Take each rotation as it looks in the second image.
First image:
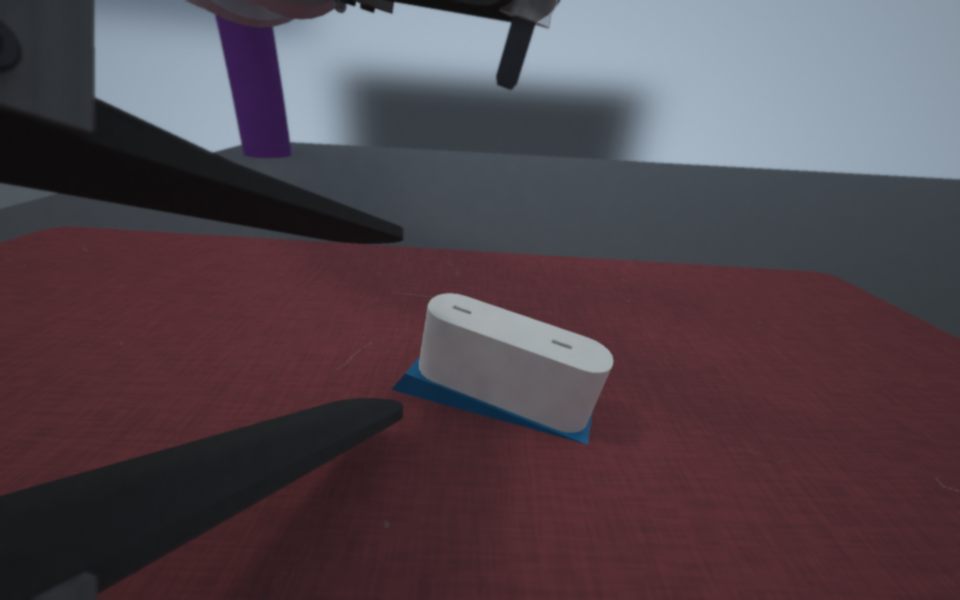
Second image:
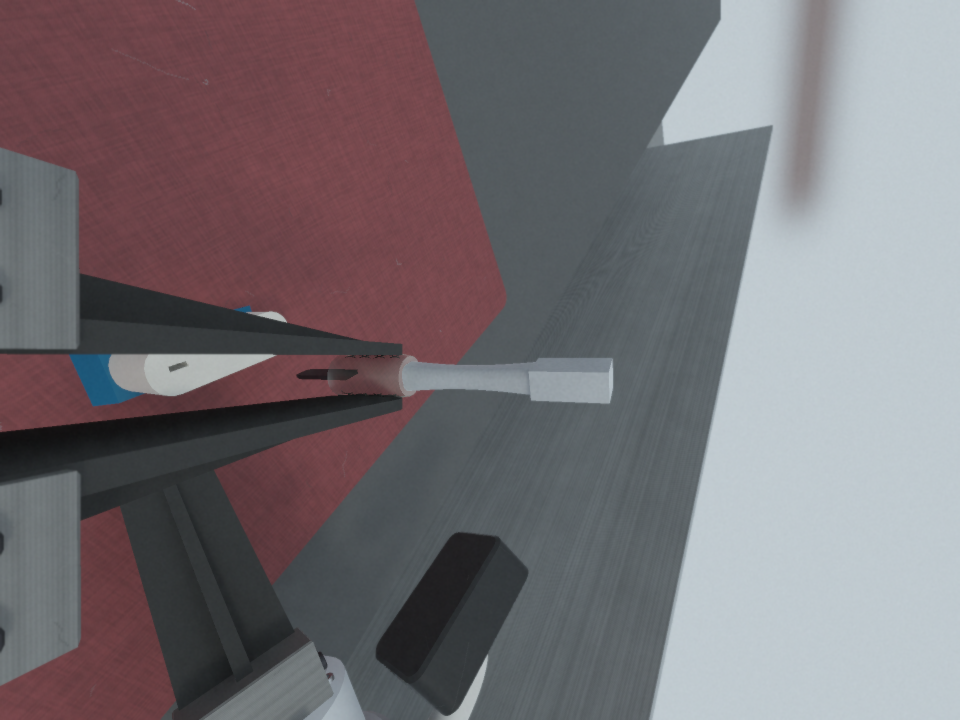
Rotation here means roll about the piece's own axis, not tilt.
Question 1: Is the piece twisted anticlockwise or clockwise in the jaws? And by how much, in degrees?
Anticlockwise, 18°
